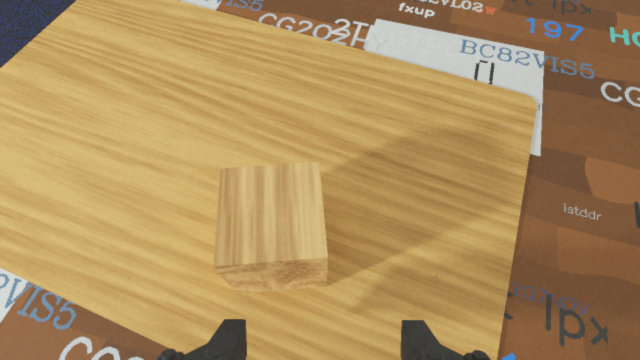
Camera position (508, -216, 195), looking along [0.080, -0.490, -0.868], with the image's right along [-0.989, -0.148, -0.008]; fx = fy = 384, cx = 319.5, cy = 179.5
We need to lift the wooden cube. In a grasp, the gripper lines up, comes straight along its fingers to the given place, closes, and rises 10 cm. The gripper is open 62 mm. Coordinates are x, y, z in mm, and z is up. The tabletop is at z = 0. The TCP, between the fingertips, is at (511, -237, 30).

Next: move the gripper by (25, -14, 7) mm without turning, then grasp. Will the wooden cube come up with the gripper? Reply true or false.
false

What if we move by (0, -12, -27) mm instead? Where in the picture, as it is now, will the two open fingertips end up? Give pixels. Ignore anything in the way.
(262, 319) and (392, 320)

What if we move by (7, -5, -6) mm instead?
(236, 326) and (382, 326)

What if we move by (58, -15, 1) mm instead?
(123, 279) and (267, 279)

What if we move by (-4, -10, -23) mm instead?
(269, 323) and (402, 323)
